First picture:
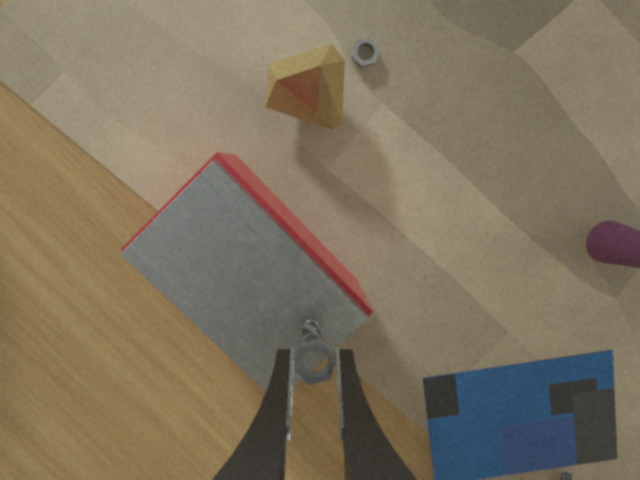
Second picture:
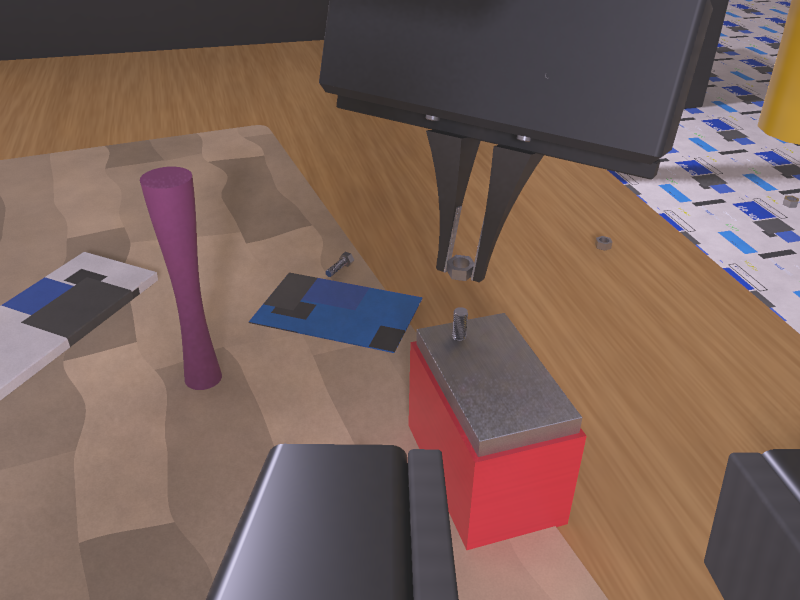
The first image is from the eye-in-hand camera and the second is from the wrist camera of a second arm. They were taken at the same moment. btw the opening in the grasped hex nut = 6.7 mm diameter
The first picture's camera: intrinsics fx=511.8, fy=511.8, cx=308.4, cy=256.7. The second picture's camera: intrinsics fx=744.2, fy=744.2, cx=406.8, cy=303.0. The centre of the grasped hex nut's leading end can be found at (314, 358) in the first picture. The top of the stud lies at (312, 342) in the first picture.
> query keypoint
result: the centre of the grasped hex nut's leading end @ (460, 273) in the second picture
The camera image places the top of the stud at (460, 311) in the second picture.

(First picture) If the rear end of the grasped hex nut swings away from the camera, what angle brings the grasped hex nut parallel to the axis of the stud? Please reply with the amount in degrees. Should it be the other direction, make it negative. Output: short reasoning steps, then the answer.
Leading end at (314, 358)
10 mm back along its center line: (314, 369)
If it were straight, that would be at (316, 374)
The difference has a component of 4.2 px nearer to the camera
At about 4.0 px/mm, that's 4.2 / 4.0 = 1.0 mm
Its rear end leans asin(1.0 / 10) = 6° that way, so its leading end points further from the camera
Answer: 6

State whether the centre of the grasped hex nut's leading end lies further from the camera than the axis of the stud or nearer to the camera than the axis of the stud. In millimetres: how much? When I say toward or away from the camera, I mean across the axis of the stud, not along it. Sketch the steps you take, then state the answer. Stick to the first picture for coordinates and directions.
The first picture: leading end at (314, 358), stud at (312, 342)
The second picture: leading end at (460, 273), stud at (460, 311)
Let g be the gap along the axis, d the offset away from the first picture's camera, and s the offset to the right in the first picture
s ≈ 0.4 mm
In the first picture it looks 3.9 mm out along the axis: 0.34 g + 0.94 d = 3.9
In the second picture it looks 14.9 mm out along the axis: 0.81 g + 0.56 d + 0.15 s = 14.9
Solving: g = 20.6 mm, d = -3.3 mm
Answer: nearer, 3.3 mm

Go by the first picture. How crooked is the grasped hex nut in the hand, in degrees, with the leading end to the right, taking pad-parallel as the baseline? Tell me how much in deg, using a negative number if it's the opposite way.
0

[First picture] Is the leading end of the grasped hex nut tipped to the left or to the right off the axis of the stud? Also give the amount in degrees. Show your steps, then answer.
Leading end at (314, 358)
10 mm back along its center line: (314, 369)
If it were straight, that would be at (316, 374)
The difference has a component of 1.0 px to the left
At about 4.24 px/mm, that's 1.0 / 4.24 = 0.2 mm
Its rear end leans asin(0.2 / 10) = 1° that way, so its leading end points to the right
Answer: right, 1°
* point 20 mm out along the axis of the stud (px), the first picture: (314, 369)
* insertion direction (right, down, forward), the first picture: [-0.02, -0.18, 0.98]
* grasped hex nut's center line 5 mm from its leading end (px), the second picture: (461, 263)
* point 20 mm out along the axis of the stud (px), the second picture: (463, 270)
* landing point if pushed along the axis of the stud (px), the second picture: (457, 315)
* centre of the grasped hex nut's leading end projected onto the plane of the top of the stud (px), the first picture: (312, 332)
